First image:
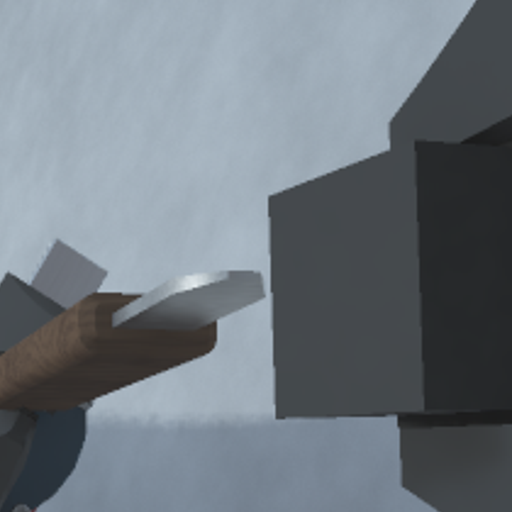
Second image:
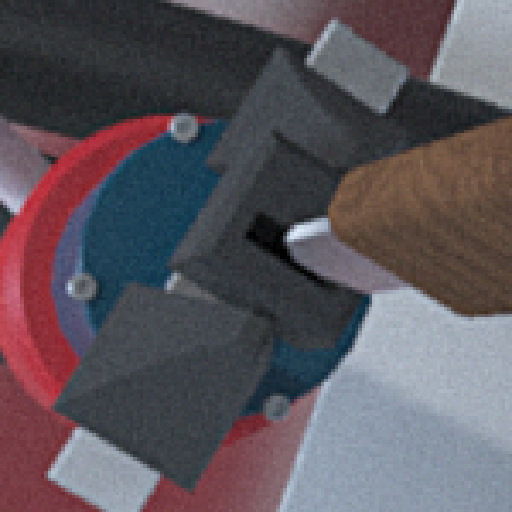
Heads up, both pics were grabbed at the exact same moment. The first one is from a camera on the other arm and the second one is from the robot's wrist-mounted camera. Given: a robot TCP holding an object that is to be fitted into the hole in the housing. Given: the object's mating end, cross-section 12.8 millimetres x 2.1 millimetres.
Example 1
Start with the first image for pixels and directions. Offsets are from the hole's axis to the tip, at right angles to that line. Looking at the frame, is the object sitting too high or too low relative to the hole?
Too high
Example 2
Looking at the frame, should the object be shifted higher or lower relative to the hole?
Lower
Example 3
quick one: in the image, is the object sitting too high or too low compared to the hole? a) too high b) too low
a
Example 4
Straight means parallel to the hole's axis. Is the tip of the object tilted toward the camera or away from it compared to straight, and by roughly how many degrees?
Toward the camera, 4°
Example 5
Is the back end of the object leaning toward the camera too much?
No
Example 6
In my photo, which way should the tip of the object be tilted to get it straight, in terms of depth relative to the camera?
Away from the camera
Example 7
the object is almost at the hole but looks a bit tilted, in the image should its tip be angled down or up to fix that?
its tip should be angled down.
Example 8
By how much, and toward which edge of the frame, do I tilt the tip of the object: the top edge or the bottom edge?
5° toward the bottom edge
